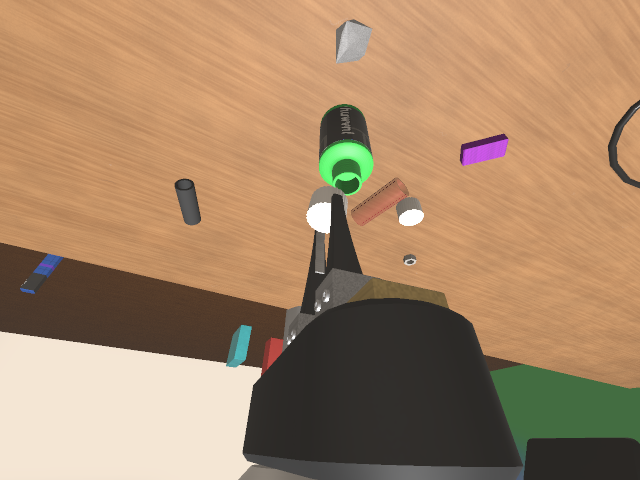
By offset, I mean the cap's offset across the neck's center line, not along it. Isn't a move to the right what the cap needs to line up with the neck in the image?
Yes

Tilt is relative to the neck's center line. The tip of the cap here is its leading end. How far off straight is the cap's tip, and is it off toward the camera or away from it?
7°, away from the camera

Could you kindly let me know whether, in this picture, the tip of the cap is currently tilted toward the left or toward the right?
The tip is tilted toward the right.

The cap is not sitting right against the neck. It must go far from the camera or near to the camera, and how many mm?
Near to the camera, by 10.3 mm.

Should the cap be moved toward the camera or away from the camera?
toward the camera

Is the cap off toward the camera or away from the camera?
away from the camera
